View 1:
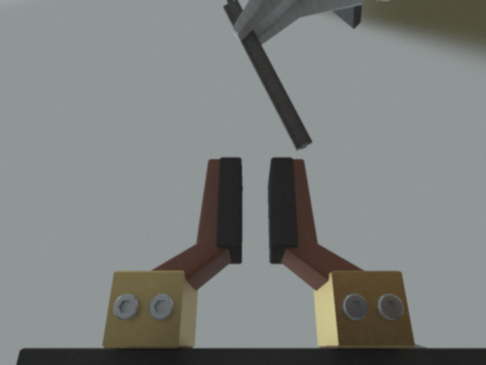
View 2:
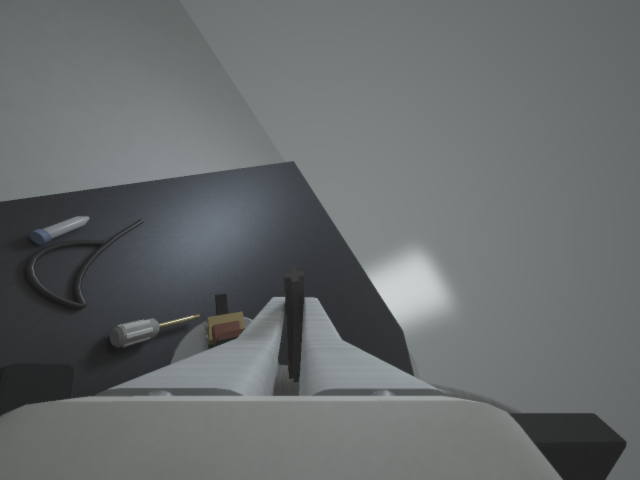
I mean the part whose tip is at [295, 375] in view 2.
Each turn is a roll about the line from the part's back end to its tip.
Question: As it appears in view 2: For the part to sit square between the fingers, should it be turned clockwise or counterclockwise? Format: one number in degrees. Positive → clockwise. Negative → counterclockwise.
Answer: 12
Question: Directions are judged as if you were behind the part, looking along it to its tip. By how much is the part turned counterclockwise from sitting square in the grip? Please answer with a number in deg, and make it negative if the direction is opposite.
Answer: 12
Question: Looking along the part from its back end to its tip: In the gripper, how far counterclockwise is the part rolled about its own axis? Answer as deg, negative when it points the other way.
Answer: 12
